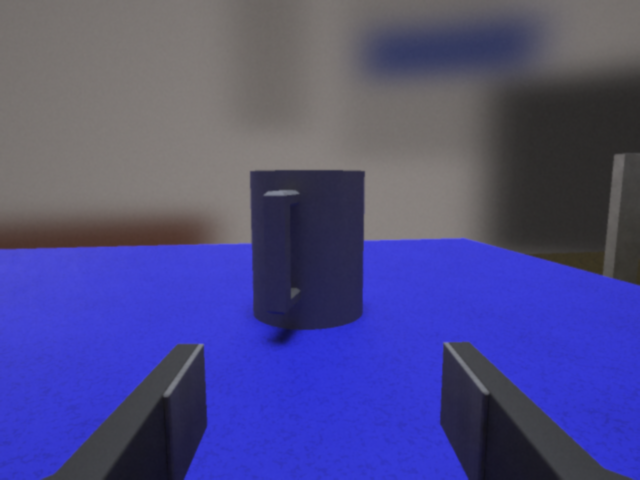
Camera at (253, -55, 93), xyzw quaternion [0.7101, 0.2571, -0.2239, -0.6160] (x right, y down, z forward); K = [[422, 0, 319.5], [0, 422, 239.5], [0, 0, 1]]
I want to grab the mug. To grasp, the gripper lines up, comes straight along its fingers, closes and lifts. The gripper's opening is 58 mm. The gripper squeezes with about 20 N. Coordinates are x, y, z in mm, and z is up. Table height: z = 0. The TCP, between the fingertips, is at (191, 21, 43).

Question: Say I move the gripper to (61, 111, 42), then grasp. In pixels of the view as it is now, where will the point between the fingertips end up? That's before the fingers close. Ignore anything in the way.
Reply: (251, 264)

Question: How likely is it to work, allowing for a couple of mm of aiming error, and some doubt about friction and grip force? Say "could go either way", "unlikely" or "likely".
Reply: likely

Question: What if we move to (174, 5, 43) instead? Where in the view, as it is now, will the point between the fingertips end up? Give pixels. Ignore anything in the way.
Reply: (228, 386)

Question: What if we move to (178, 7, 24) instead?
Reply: (248, 458)

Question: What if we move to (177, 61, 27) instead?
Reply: (367, 371)

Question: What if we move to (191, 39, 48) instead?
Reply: (363, 342)

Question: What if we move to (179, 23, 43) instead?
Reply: (293, 365)

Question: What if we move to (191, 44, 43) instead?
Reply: (374, 355)
